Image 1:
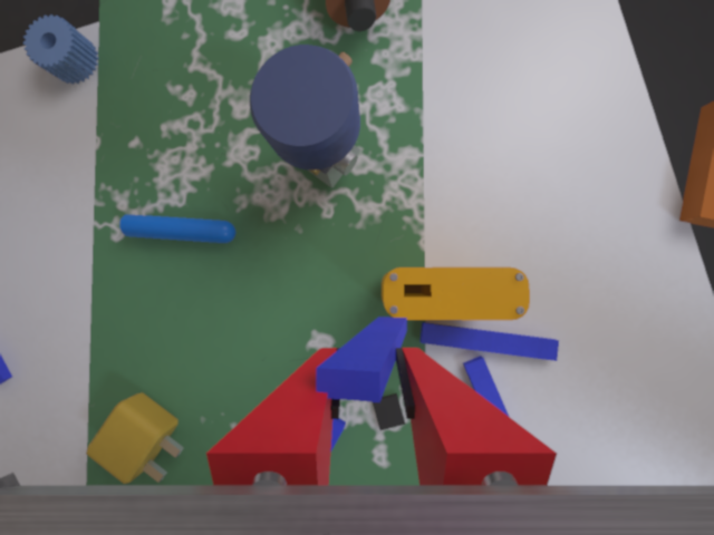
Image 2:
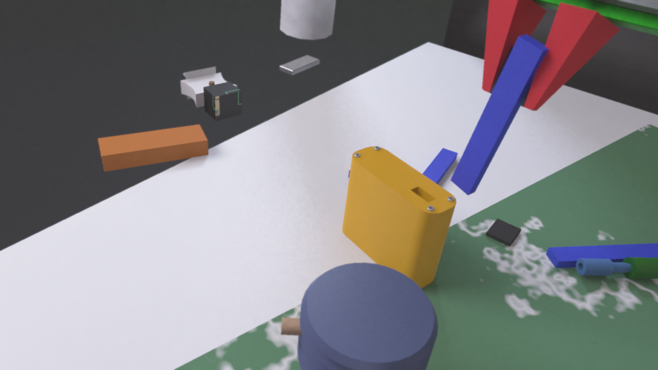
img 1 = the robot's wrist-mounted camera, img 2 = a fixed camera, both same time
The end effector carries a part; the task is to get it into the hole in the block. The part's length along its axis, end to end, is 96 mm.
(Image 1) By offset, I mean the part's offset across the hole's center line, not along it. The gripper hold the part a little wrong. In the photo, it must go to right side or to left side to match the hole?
Right side

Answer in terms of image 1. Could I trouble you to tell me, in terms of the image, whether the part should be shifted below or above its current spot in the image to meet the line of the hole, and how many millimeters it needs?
Above, 17.1 mm

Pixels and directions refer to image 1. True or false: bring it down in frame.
False

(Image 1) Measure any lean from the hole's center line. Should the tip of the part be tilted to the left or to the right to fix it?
The tip should be tilted to the left.

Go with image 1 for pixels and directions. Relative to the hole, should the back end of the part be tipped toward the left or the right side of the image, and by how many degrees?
Toward the right side, 9 degrees
